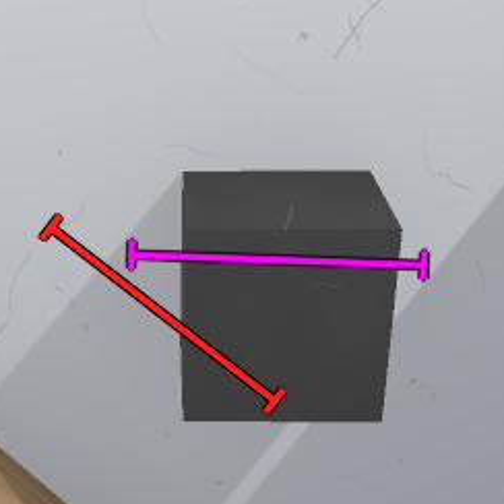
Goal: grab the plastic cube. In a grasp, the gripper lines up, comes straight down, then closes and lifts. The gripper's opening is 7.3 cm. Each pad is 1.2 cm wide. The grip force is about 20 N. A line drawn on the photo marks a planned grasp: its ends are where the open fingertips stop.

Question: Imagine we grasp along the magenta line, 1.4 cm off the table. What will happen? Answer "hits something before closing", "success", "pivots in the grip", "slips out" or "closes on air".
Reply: success
